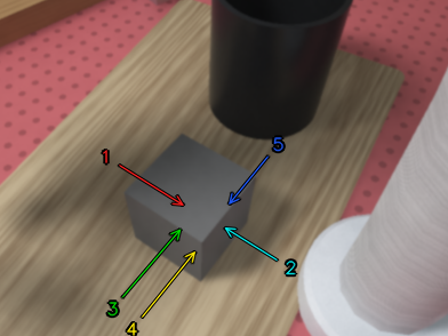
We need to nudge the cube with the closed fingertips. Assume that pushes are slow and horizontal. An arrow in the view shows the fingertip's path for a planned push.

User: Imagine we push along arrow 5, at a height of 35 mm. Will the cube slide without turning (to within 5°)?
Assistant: No
